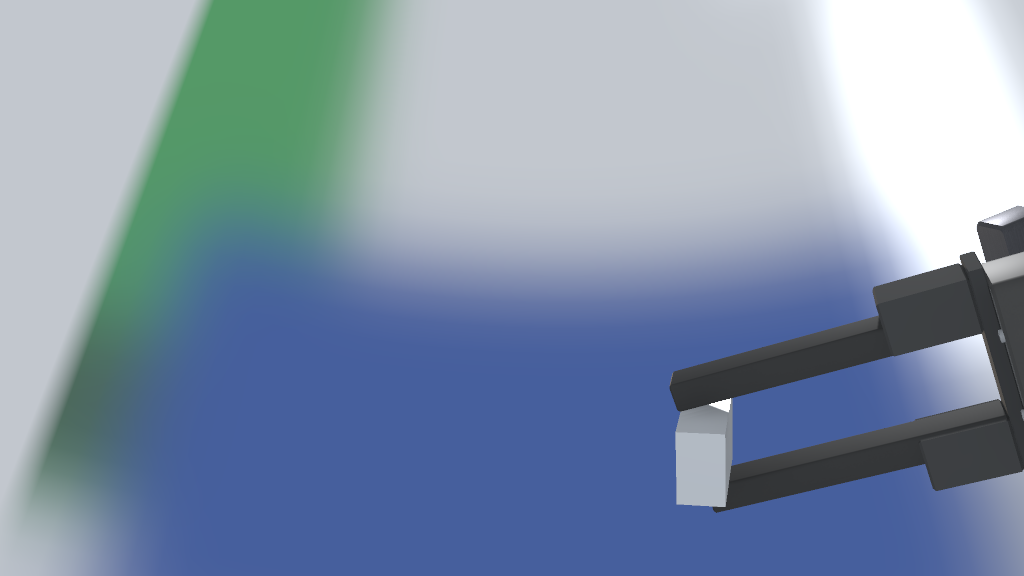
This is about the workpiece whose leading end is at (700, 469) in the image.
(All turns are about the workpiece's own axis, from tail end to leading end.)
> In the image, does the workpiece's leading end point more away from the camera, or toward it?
Toward

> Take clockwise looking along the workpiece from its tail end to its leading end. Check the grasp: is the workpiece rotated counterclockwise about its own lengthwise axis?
Yes

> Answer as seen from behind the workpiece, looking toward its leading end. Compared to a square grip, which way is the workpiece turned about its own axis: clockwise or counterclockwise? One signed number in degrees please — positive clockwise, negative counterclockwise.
-18
